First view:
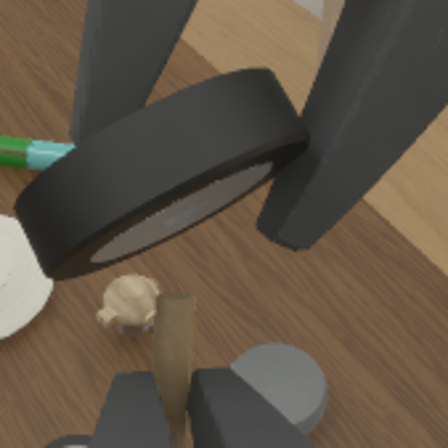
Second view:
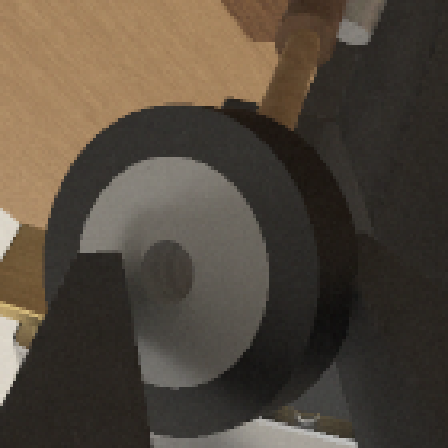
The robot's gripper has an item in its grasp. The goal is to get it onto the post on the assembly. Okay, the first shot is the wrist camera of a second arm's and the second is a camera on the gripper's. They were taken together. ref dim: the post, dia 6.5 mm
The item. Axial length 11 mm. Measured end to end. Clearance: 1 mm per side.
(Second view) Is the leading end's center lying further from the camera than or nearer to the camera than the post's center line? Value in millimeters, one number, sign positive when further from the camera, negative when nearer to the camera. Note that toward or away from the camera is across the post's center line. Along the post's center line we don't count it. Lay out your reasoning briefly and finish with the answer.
The second view: leading end at (217, 265), post at (258, 165)
The first view: leading end at (182, 215), post at (176, 295)
Let g be the gap along the axis, d the offset away from the second view's camera, and s the offset to the right in the second view
s ≈ 0.0 mm
In the second view it looks 14.8 mm out along the axis: 0.5 g + 0.87 d = 14.8
In the first view it looks 11.7 mm out along the axis: 0.98 g - 0.22 d + 0.01 s = 11.7
Solving: g = 14.0 mm, d = 9.0 mm
Answer: 9.0
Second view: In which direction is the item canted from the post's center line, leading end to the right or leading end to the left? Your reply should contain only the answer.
Right
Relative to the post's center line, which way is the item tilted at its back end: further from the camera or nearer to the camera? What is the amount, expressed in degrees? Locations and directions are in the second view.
Nearer, 17°
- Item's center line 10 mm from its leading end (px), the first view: (151, 157)
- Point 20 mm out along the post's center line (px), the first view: (182, 170)
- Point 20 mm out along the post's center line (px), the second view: (228, 238)
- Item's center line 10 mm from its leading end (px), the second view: (173, 272)
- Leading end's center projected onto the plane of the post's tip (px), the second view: (238, 214)
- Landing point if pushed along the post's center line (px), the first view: (177, 308)
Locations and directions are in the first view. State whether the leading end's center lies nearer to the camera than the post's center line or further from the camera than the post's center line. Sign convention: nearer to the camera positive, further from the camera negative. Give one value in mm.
9.0
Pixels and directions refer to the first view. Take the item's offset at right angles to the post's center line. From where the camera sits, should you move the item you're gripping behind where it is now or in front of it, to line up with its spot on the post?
Behind
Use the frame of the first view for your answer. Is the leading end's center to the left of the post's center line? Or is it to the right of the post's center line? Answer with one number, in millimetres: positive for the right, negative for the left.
0.3
